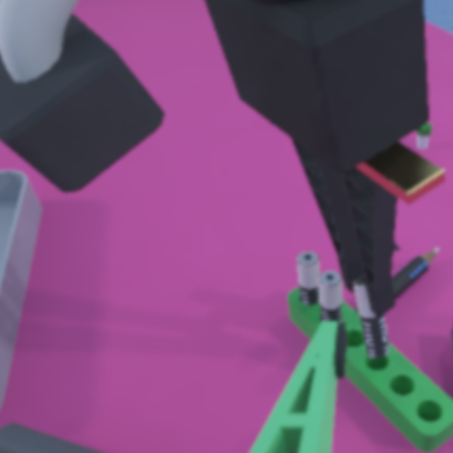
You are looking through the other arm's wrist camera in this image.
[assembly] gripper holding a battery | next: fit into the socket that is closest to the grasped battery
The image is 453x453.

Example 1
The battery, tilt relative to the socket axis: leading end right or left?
right
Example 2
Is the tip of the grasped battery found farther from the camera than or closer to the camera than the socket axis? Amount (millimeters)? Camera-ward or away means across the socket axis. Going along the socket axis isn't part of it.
farther, 0.3 mm
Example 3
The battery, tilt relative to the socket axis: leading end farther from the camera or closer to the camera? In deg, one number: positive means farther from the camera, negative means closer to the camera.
-14.0
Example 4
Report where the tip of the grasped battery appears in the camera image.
(378, 351)
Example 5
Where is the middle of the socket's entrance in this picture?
(377, 360)
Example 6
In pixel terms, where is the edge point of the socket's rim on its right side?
(389, 361)
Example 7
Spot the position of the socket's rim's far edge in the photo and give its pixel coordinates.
(377, 351)
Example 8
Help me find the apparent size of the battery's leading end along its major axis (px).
23 px
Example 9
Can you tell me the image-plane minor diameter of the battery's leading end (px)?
13 px
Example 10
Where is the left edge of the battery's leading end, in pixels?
(366, 352)
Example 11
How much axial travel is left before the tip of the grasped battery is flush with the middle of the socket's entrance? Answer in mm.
8.9 mm
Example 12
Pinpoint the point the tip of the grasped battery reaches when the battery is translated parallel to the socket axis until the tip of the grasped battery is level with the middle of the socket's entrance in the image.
(377, 360)
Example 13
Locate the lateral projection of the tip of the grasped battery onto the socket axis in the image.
(377, 351)
